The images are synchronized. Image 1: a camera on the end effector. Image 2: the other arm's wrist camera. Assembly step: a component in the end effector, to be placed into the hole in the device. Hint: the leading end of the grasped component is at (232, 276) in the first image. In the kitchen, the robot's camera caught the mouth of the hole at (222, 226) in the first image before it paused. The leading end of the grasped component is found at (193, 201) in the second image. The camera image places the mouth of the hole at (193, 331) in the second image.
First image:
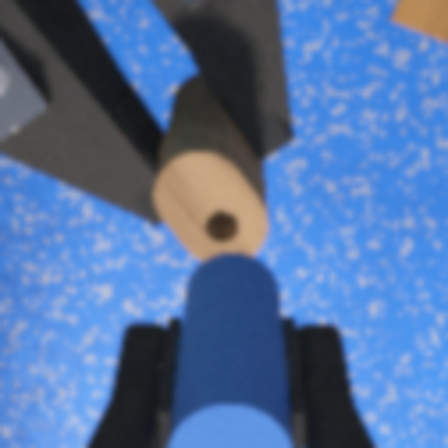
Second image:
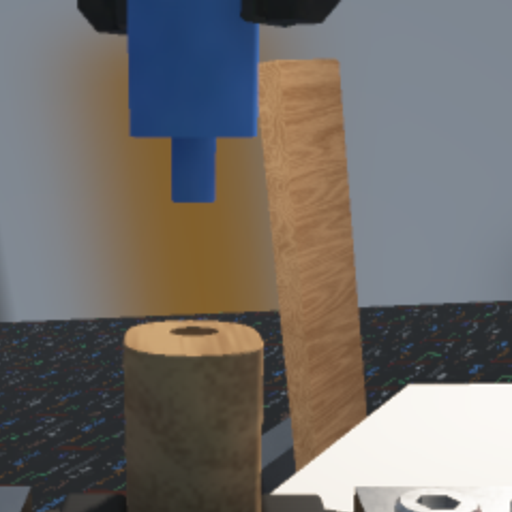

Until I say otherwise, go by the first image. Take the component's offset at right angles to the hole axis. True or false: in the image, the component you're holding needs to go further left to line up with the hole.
True
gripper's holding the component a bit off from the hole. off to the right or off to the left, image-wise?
to the right
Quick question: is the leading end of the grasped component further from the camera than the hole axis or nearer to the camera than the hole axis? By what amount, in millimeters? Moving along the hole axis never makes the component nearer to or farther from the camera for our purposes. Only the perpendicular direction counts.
2.4 mm further
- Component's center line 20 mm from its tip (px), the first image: (231, 346)
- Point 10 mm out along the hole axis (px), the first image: (221, 254)
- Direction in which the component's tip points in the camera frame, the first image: [0.06, -0.40, 0.91]
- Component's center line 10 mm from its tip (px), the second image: (193, 90)
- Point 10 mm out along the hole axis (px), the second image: (193, 226)
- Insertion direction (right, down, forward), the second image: [0.00, 0.94, 0.34]
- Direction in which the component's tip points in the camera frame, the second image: [0.00, 0.94, 0.35]
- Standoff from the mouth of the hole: 12.0 mm
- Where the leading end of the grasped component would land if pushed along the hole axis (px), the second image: (193, 326)
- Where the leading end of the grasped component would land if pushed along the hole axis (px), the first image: (233, 242)
